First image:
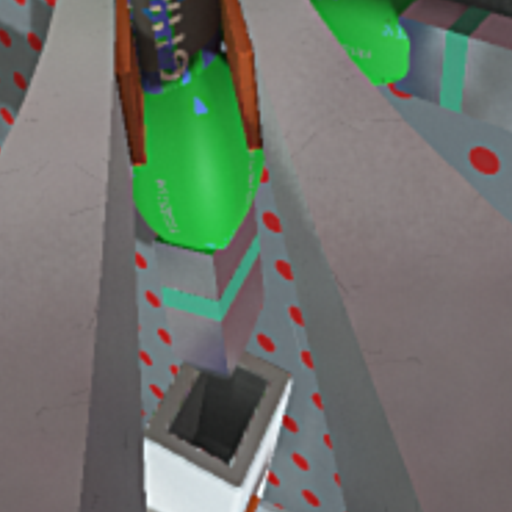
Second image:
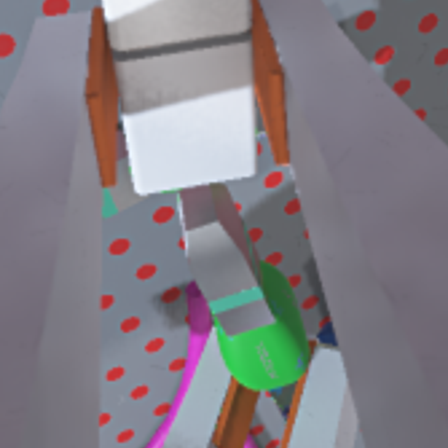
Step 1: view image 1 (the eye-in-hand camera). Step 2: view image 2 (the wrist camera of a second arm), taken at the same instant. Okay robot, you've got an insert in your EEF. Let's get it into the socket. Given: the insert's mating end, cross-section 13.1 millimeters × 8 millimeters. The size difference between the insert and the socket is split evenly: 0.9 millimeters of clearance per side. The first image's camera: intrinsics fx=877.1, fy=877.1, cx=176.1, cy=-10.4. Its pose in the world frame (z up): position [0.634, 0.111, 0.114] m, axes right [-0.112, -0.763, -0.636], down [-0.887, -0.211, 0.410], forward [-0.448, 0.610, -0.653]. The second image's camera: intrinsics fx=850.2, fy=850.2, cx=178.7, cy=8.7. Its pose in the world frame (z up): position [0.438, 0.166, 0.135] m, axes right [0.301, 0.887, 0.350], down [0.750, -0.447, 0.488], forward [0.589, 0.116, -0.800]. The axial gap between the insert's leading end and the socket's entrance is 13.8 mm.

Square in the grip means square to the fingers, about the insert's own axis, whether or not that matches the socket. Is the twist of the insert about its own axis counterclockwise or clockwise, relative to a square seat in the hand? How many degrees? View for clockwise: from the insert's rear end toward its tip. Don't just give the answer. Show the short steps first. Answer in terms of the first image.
Across its tip, its midline runs from [208, 349] to [239, 358]
Square in the fingers, that would run from [206, 356] to [240, 351]
So it's rolled about 30° clockwise
Final answer: 30° clockwise

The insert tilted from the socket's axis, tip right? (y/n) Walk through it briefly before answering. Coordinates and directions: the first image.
Tip at [223, 353]
50 mm back along its center line: [181, 40]
If it were straight, that would be at [279, 66]
The difference has a component of 103.8 px left
At about 8.9 px/mm, that's 103.8 / 8.9 = 11.7 mm
Its rear end leans asin(11.7 / 50) = 14° that way, so its tip points right
Final answer: yes

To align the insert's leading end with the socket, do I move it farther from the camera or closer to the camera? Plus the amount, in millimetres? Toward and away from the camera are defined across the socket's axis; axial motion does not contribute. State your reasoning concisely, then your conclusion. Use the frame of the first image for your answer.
The first image: tip at [223, 353], socket at [220, 403]
The second image: tip at [197, 205], socket at [185, 129]
Let g be the gap along the axis, d the offset away from the first image's camera, and s the offset to the right in the first image
s ≈ -0.9 mm
In the first image it looks 6.3 mm out along the axis: 0.56 g + 0.83 d = 6.3
In the second image it looks 11.1 mm out along the axis: 0.71 g - 0.7 d - 0.12 s = 11.1
Solving: g = 13.8 mm, d = -1.7 mm
Final answer: 1.7 mm farther

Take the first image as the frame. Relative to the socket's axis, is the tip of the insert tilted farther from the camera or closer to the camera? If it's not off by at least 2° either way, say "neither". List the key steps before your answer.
If it were straight, the insert would be seen about 37° from end-on
It's seen about 42° from end-on
Its rear end leans 42 - 37 = 5° farther from the camera, so its tip points closer to the camera
Final answer: closer

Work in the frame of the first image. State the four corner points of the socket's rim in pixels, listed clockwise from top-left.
[211, 351], [269, 379], [229, 463], [167, 429]

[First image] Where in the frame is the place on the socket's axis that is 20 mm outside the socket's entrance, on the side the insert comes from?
[237, 316]

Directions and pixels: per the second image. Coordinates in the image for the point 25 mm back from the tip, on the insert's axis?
[244, 295]

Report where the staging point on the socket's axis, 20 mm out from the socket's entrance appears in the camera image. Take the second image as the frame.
[195, 222]

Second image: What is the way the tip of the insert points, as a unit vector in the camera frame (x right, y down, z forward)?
[-0.32, -0.73, -0.60]

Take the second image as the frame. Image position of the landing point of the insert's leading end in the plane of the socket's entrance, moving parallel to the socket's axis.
[190, 138]

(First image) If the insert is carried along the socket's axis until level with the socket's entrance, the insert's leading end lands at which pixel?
[212, 412]

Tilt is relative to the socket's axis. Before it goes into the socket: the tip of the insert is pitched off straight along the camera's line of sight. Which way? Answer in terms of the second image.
Toward the lens

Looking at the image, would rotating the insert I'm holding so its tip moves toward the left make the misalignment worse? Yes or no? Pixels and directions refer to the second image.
Yes

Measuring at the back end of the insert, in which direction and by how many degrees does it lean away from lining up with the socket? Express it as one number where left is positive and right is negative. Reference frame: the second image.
-14°

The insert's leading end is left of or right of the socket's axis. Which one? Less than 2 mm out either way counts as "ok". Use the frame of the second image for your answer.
ok
